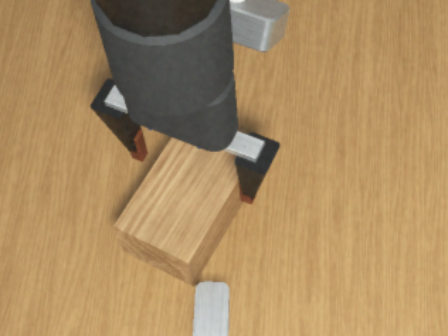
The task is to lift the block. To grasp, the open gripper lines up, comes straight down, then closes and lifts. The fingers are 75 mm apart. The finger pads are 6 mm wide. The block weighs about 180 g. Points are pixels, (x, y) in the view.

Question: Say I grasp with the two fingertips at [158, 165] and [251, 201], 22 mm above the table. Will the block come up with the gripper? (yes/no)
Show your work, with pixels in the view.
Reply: Way in: clear.
The fingers overlap it by 23 mm from their tips.
Width at the pads: 59 mm
Once gripped, the pads press on it about 5° from head-on.
Weight: about 180 g
Center of mass: [193, 194], 11 mm horizontally from the middle of where it's gripped
The pads can hold that.
Answer: yes
